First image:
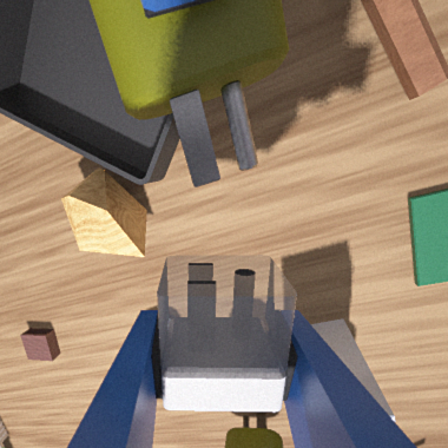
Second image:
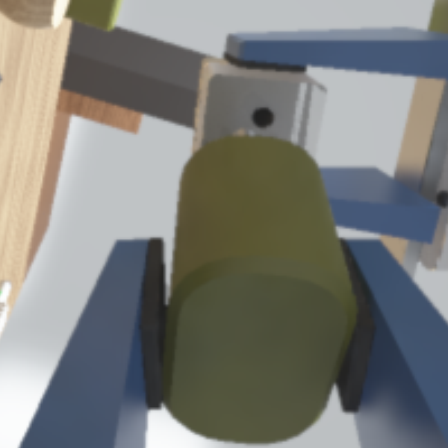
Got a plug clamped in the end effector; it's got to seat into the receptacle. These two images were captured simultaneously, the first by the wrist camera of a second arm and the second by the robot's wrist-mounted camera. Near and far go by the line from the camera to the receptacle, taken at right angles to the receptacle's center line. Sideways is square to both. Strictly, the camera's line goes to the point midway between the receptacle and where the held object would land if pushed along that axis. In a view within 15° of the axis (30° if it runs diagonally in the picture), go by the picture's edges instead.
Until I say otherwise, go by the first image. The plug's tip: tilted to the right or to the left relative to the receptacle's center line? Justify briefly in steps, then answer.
Tip at (225, 176)
30 mm back along its center line: (191, 36)
If it were straight, that would be at (230, 25)
The difference has a component of 39.7 px to the left
At about 4.73 px/mm, that's 39.7 / 4.73 = 8.4 mm
Its rear end leans asin(8.4 / 30) = 16° that way, so its tip points to the right
Final answer: right

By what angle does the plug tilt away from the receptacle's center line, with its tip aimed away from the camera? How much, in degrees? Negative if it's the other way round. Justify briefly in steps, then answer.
If it were straight, the plug would be seen about 86° from end-on
It's seen about 87° from end-on
Its rear end leans 87 - 86 = 1° further from the camera, so its tip points nearer to the camera
Final answer: -1

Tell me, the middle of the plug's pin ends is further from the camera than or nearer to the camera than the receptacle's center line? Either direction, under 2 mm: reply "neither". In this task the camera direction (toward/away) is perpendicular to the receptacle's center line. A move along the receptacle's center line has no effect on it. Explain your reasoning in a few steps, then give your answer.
The first image: tip at (225, 176), receptacle at (221, 272)
The second image: tip at (239, 163), receptacle at (259, 141)
Let g be the gap along the axis, d the offset away from the first image's camera, and s the offset to the right in the first image
s ≈ 0.3 mm
In the first image it looks 23.7 mm out along the axis: 0.93 g + 0.36 d = 23.7
In the second image it looks -5.5 mm across the axis (right is positive): -0.76 d + 0.65 s = -5.5
Solving: g = 22.6 mm, d = 7.5 mm
Final answer: further

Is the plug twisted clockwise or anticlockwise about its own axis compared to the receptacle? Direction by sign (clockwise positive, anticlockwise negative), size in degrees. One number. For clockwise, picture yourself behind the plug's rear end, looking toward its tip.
-2
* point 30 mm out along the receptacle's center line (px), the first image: (225, 142)
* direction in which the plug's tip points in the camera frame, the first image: [0.29, 0.90, 0.31]
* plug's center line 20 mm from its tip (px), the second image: (243, 227)
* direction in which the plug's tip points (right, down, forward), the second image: [0.07, -0.55, 0.83]
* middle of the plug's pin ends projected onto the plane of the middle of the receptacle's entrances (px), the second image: (229, 134)
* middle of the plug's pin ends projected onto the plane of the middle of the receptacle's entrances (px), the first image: (223, 262)

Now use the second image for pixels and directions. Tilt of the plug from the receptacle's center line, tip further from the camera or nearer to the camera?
nearer

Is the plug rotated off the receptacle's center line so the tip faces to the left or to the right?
right
